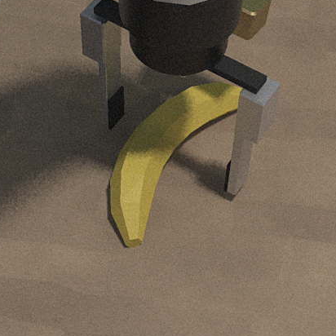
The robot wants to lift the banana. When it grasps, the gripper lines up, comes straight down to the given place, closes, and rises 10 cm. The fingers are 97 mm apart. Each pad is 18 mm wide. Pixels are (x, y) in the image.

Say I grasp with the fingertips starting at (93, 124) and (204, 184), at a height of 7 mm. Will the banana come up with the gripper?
Yes
